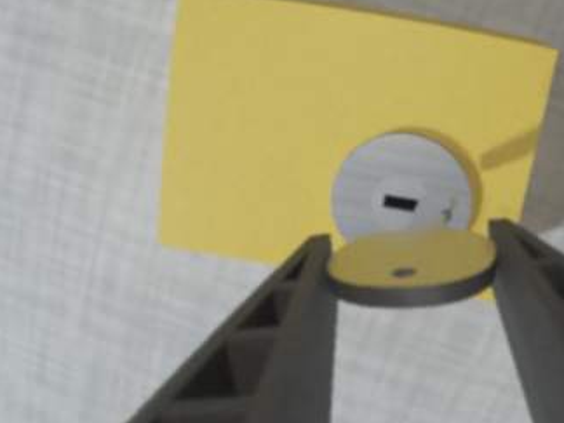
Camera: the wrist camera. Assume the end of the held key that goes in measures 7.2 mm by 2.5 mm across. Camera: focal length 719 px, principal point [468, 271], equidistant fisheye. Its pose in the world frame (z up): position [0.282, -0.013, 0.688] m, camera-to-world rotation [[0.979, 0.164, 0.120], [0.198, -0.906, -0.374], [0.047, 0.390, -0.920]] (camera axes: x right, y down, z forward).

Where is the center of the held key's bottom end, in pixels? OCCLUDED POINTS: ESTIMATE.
[442, 194]
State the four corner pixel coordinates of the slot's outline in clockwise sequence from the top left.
[384, 193], [419, 199], [416, 212], [382, 207]
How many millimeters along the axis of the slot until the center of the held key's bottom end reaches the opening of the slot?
6 mm
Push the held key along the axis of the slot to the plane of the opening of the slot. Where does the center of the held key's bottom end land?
[442, 186]
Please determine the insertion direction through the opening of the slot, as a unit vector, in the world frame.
[0.00, 0.00, -1.00]
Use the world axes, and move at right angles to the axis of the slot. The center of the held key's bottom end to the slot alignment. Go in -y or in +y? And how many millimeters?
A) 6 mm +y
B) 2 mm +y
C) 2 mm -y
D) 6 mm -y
D
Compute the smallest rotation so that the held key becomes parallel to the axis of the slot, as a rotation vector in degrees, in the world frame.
[0, 7, 0]
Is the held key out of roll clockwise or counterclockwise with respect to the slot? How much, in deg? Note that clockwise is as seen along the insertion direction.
14 degrees counterclockwise
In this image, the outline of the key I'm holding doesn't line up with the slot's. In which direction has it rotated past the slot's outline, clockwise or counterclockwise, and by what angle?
Counterclockwise, 14°.
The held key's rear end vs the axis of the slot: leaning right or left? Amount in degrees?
7 degrees left
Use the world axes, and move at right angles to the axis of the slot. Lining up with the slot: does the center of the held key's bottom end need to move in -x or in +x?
-x
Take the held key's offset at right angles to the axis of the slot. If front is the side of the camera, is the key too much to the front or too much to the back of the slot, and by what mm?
Too much to the front, 4 mm.
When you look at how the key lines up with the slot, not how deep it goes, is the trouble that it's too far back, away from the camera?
No
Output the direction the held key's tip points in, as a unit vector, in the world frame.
[0.13, 0.00, -0.99]
